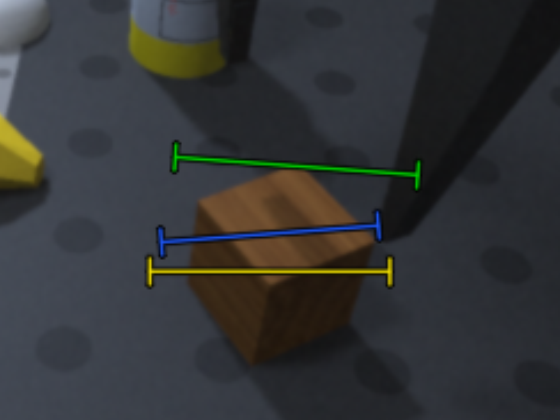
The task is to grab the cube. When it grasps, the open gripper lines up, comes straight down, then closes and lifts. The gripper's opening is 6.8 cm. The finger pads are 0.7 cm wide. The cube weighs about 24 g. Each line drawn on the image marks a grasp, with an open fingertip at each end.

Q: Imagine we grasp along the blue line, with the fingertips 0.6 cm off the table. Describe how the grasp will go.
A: A finger catches its edge, and pushes it aside.
